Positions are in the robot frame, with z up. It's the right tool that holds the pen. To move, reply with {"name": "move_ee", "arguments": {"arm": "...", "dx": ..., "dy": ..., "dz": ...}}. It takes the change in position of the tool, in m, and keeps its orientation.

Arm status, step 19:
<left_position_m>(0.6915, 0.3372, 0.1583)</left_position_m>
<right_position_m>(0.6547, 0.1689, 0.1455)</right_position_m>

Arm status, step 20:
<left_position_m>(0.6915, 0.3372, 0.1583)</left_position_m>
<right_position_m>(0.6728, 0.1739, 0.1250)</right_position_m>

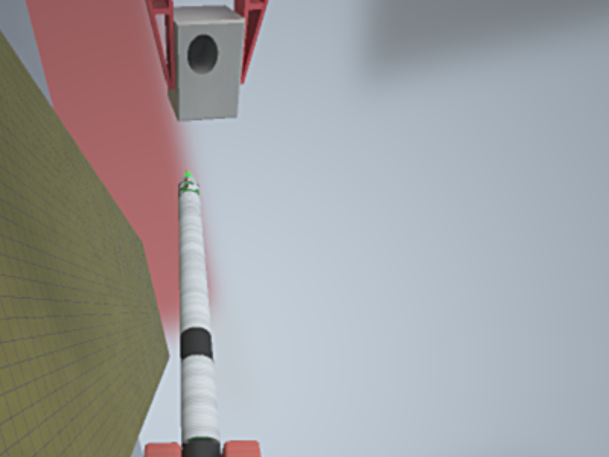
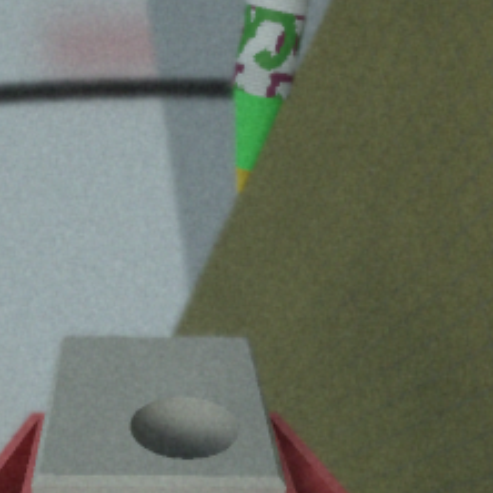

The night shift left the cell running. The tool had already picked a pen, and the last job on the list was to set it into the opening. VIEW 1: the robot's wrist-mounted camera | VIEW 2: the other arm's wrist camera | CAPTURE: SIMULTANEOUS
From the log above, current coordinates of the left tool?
(0.6915, 0.3372, 0.1583)
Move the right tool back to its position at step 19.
{"name": "move_ee", "arguments": {"arm": "right", "dx": -0.0181, "dy": -0.0050, "dz": 0.0205}}
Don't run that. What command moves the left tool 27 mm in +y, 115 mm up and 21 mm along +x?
{"name": "move_ee", "arguments": {"arm": "left", "dx": 0.0210, "dy": 0.0270, "dz": 0.1150}}
